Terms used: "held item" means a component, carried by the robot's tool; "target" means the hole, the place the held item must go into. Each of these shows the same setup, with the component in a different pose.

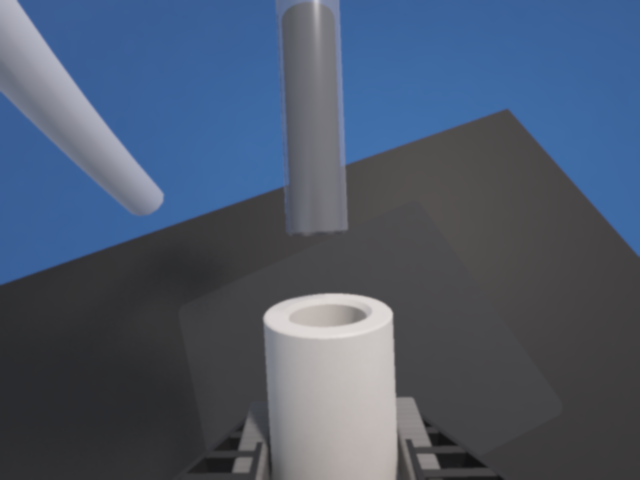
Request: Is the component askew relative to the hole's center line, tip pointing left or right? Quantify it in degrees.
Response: 0°

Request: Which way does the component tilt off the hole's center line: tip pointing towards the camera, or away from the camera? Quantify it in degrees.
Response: 0°

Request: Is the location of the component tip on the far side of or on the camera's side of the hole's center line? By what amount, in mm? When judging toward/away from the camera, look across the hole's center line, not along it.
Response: 7 mm to the far side

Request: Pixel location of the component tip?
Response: (317, 233)

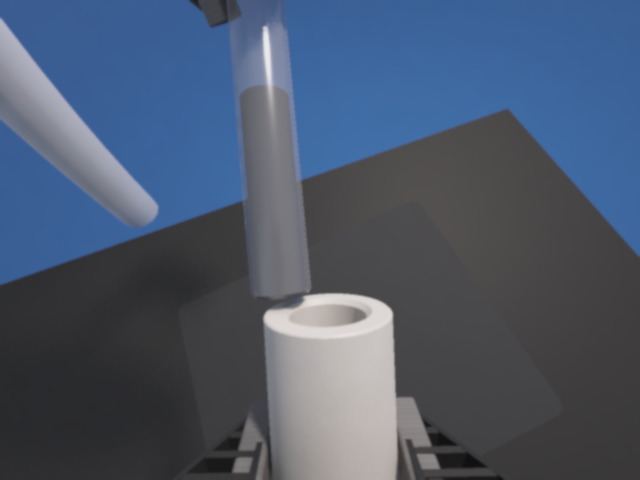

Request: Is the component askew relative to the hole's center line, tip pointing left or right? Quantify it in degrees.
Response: 2° right

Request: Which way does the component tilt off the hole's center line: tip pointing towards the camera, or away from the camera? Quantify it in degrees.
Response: 6° towards

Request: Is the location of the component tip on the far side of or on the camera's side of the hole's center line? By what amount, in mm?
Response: 8 mm to the far side

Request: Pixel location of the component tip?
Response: (281, 294)

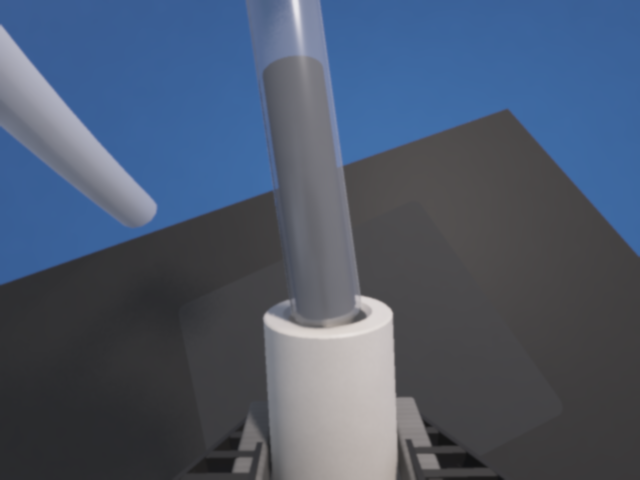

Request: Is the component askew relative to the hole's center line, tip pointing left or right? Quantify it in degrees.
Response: 5° right

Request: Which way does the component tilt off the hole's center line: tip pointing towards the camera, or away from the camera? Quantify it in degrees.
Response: 1° towards

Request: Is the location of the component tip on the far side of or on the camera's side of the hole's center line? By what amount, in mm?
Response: 5 mm to the camera's side

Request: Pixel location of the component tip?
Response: (327, 313)

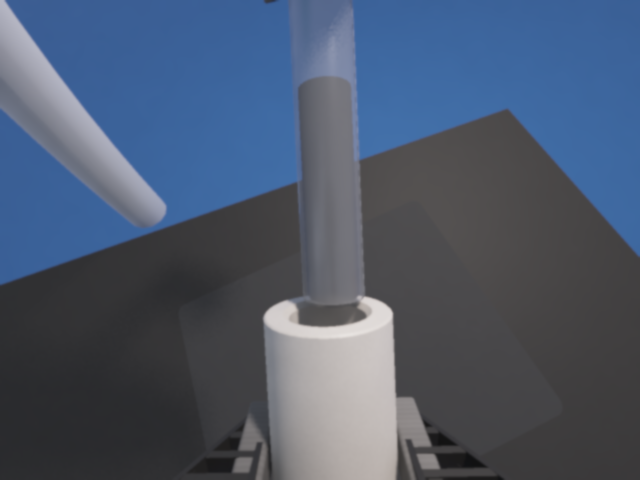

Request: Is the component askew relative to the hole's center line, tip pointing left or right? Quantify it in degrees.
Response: 0°

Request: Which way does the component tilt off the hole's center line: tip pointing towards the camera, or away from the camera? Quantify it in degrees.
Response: 0°

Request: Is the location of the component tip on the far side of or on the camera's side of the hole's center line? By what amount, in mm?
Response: 6 mm to the far side

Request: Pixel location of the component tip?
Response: (333, 299)
